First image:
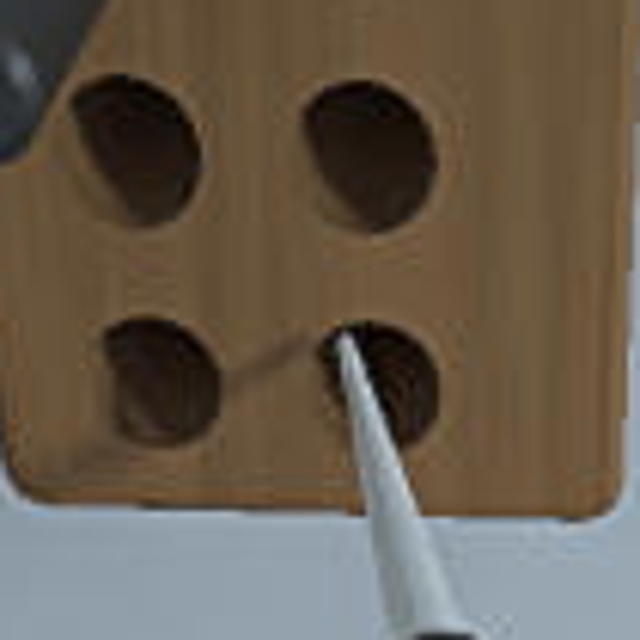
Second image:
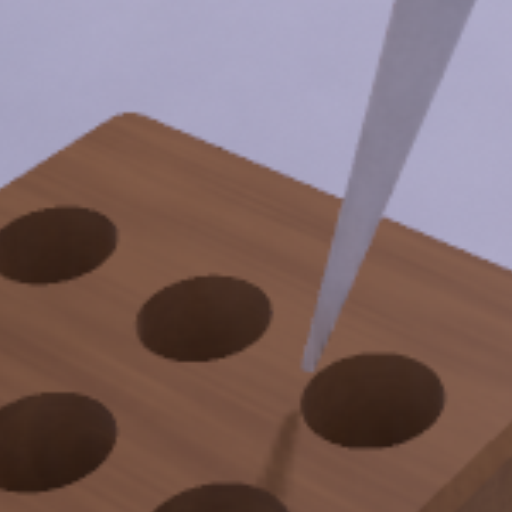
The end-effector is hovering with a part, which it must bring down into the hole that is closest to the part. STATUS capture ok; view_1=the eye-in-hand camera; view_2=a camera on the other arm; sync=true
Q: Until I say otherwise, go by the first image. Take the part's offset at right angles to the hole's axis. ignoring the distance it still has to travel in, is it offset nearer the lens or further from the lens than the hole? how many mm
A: nearer the lens, 4.4 mm

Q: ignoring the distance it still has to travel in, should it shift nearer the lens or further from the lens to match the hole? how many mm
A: further from the lens, 4.4 mm

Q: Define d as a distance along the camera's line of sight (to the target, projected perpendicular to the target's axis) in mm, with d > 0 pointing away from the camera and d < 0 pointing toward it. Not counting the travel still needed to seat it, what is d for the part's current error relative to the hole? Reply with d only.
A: -4.4

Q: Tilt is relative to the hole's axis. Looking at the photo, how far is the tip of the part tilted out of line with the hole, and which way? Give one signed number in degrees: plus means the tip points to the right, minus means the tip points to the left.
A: -18°

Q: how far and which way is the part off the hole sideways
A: 3.2 mm left

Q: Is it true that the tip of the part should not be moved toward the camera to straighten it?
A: Yes
